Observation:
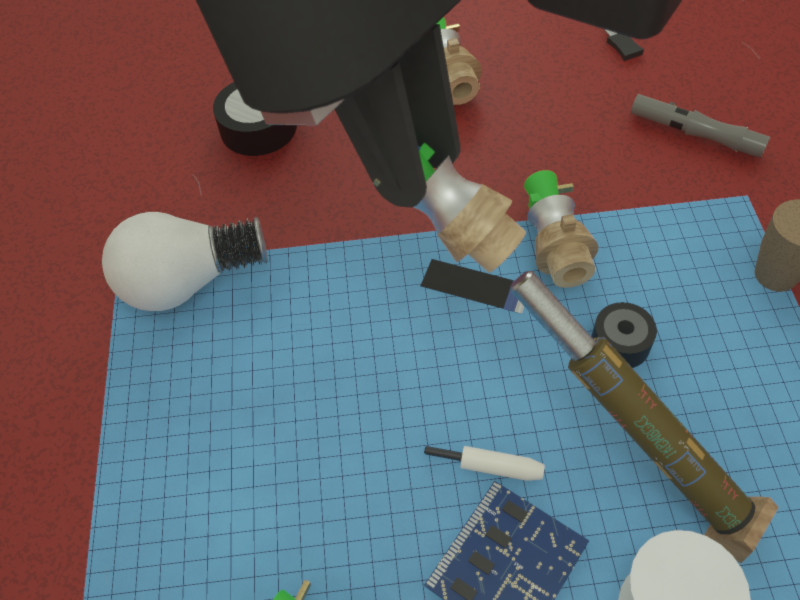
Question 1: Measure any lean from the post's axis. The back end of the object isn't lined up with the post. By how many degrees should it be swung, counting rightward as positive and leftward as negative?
+6.0°
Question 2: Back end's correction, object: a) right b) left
a
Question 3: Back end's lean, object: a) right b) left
b
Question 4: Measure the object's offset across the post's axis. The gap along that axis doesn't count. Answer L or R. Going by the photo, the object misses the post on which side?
R
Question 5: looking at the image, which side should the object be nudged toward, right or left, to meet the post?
left
